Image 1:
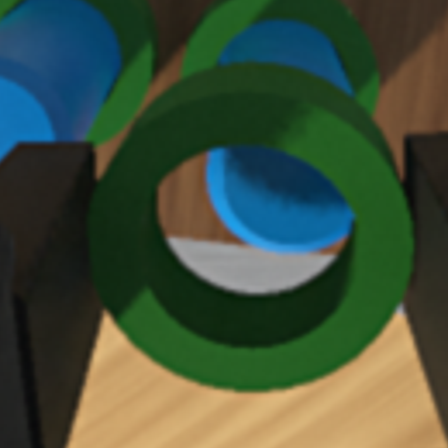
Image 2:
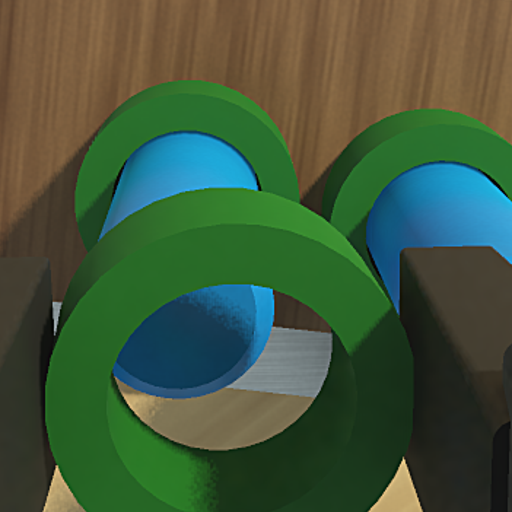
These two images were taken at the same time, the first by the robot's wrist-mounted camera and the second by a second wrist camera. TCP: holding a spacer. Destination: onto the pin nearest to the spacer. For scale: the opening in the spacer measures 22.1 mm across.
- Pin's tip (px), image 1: [293, 180]
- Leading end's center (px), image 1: [255, 203]
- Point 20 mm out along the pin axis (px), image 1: [303, 243]
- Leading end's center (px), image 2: [221, 347]
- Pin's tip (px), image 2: [176, 314]
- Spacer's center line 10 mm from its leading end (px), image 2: [229, 386]
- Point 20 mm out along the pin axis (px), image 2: [169, 389]
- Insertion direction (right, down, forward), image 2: [0.00, -0.22, 0.98]
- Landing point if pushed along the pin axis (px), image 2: [221, 317]
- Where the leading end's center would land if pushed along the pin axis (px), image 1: [254, 178]
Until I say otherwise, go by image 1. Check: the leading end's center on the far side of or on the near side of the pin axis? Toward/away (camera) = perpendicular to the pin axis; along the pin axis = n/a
Near side
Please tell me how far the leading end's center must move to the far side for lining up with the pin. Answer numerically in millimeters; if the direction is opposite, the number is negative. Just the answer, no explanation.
0.7
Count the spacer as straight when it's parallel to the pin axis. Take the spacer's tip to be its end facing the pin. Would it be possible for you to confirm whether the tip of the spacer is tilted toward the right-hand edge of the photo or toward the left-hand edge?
It is tilted toward the right-hand edge.
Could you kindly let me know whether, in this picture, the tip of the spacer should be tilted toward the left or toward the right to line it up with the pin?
The tip should be tilted toward the left.
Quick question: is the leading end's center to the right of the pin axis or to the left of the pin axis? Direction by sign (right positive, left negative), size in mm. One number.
-4.7
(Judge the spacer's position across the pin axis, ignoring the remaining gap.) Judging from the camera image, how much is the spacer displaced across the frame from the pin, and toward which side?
4.7 mm toward the left
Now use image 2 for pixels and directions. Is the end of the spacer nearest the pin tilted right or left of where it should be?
left
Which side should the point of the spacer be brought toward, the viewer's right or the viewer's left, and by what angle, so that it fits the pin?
The viewer's right, 4°
